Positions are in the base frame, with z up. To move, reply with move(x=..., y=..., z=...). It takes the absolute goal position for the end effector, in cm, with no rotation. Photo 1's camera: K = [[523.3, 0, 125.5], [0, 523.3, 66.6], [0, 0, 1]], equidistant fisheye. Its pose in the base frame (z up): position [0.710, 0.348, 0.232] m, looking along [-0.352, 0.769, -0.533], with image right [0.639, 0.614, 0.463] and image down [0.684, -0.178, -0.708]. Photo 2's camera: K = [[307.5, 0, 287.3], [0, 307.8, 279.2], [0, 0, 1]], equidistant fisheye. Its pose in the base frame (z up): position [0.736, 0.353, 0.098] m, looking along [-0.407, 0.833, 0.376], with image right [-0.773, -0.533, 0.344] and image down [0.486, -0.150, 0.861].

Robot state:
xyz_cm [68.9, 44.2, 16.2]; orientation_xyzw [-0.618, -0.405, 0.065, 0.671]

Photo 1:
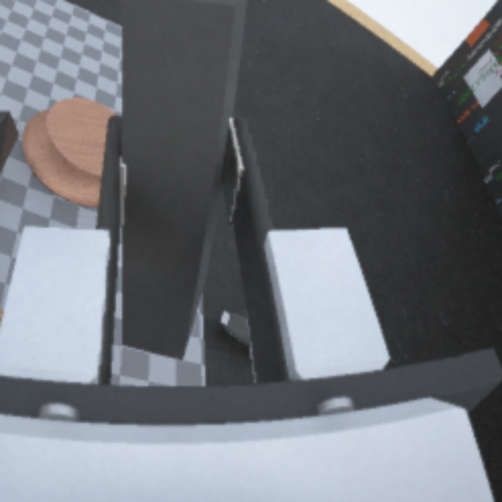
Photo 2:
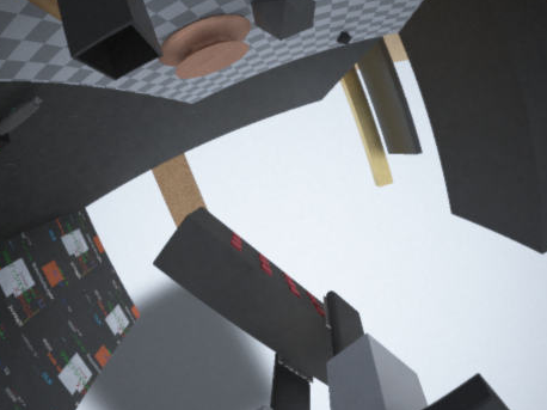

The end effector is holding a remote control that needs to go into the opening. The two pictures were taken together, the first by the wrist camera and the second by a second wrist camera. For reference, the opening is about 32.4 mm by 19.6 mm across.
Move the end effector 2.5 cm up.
move(x=68.9, y=44.2, z=18.7)

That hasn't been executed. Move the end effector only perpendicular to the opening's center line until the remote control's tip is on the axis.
move(x=68.4, y=44.4, z=16.2)
